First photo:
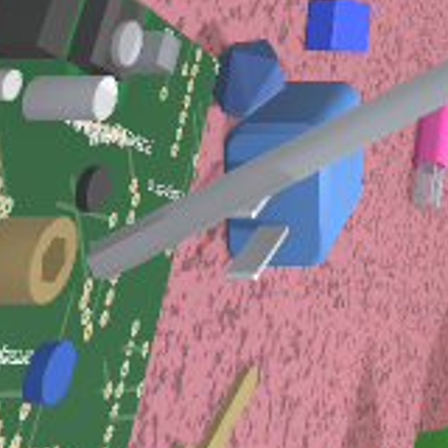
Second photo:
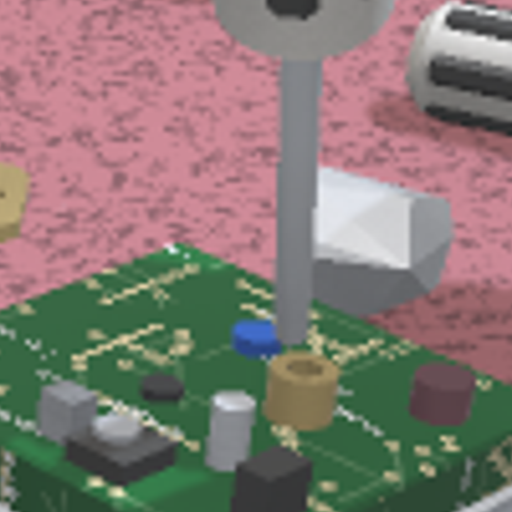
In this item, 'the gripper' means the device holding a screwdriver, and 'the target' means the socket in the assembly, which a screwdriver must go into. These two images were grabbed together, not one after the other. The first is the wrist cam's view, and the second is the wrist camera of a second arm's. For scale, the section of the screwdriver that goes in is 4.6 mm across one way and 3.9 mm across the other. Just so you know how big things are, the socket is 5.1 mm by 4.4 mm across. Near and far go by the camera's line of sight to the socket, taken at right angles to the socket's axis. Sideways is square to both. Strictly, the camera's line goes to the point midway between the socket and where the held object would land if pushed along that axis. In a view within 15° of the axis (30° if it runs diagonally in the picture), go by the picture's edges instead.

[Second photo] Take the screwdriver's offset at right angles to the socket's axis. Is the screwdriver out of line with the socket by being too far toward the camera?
No
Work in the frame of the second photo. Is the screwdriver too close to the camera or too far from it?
Too far
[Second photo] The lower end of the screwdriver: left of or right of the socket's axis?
Left
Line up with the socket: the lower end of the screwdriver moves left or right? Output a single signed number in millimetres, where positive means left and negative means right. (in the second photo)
-2
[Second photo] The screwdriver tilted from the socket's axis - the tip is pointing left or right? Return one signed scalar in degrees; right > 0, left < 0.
4
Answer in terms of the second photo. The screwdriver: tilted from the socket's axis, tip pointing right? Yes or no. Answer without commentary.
Yes
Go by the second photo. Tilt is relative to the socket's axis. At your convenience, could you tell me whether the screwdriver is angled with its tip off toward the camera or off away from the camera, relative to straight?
Away
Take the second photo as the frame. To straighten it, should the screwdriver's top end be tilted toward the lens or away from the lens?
Away from the lens, 27 degrees.
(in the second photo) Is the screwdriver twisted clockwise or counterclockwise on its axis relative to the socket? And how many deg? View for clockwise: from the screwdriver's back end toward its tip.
4° clockwise
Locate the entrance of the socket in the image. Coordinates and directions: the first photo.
(54, 259)
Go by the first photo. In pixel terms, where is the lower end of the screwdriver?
(98, 262)
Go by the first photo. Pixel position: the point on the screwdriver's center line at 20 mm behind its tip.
(256, 180)
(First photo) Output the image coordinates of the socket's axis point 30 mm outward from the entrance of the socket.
(321, 259)
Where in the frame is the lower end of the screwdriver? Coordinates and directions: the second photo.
(291, 334)
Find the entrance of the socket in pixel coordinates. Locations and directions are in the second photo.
(305, 368)
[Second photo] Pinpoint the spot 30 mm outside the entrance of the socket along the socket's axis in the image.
(340, 141)
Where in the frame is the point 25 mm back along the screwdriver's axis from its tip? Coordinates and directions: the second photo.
(296, 200)
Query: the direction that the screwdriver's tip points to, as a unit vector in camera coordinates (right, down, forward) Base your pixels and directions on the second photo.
[0.13, 0.49, 0.86]
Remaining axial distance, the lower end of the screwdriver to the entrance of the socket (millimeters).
4 mm
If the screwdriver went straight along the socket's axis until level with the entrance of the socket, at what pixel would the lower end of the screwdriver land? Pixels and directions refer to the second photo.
(287, 360)
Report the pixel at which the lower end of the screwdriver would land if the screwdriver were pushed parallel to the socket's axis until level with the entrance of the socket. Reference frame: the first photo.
(66, 262)
